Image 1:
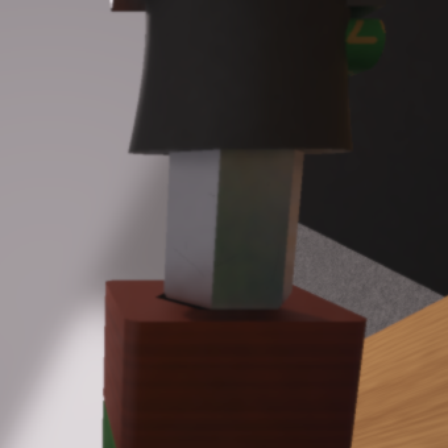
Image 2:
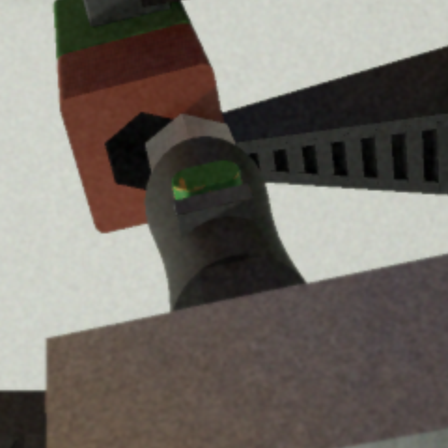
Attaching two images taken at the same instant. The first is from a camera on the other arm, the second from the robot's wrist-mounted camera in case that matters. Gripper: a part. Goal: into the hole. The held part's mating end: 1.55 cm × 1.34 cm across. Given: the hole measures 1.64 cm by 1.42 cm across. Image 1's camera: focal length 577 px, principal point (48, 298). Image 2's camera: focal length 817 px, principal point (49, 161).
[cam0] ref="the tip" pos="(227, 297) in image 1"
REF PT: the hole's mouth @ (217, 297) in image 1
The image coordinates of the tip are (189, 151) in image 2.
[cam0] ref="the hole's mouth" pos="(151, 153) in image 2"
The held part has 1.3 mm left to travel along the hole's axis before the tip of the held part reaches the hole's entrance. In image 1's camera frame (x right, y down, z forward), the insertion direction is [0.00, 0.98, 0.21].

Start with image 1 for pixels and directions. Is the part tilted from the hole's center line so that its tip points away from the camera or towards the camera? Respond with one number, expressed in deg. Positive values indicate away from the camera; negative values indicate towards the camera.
-1
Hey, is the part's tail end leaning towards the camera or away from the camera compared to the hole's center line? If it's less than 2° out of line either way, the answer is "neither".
neither
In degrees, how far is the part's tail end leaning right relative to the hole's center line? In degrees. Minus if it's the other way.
0
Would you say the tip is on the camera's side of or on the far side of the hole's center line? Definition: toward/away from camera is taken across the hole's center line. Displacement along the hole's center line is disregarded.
Camera's side
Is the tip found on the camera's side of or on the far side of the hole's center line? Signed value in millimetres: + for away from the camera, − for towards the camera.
-6.0
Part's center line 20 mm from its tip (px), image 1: (238, 126)
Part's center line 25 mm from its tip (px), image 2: (217, 241)
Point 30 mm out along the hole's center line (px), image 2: (179, 264)
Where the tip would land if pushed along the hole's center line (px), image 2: (188, 147)
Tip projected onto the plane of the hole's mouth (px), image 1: (226, 308)
